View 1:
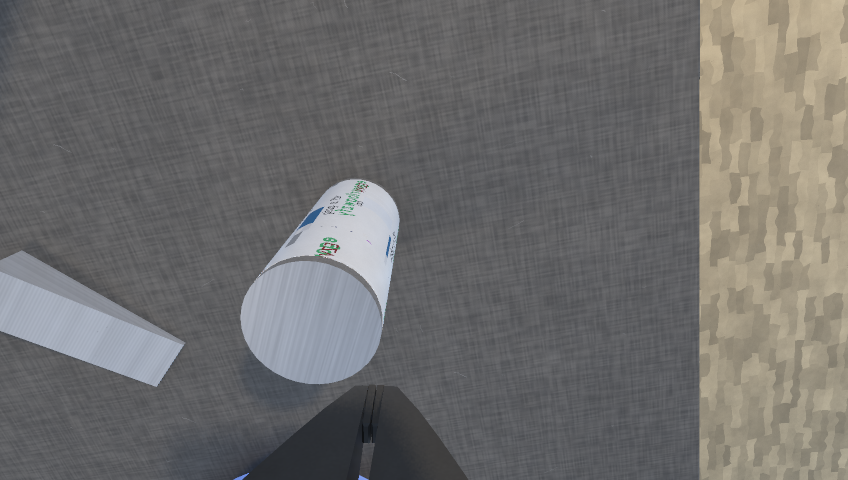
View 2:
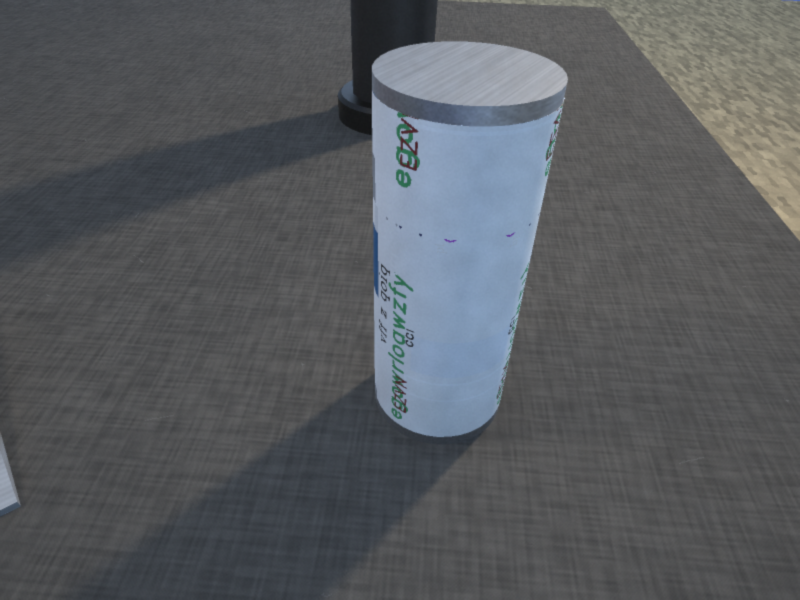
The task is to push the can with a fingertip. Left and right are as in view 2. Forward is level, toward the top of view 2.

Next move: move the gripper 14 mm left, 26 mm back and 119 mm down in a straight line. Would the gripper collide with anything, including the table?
Yes.
